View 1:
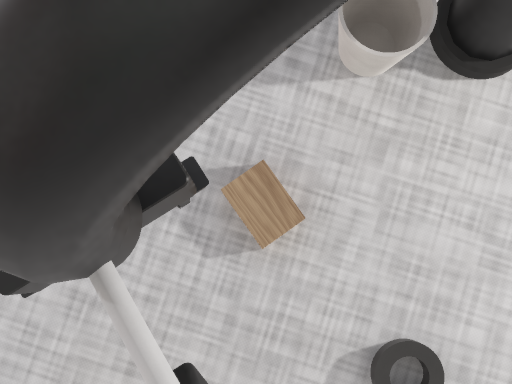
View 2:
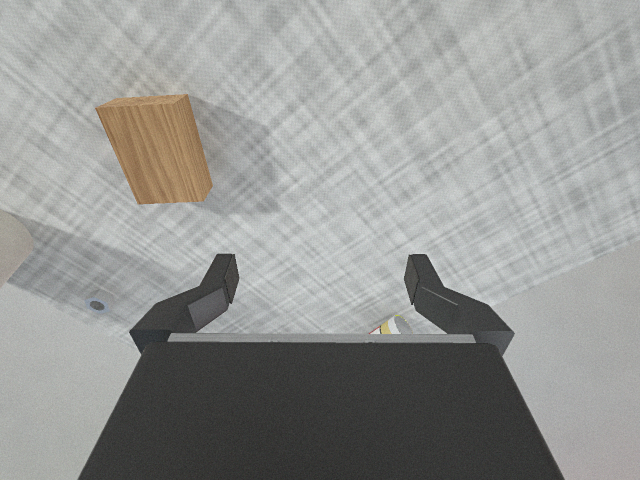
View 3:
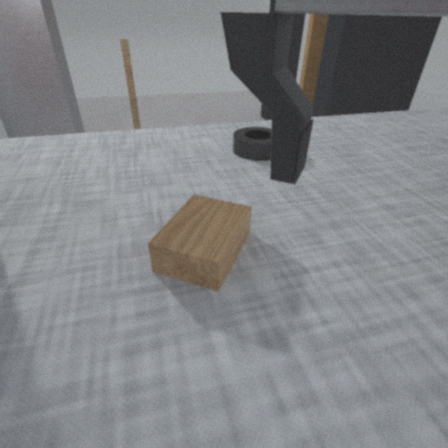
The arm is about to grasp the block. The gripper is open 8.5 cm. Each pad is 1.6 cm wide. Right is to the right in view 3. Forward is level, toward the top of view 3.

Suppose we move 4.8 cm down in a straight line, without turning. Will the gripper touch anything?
No.
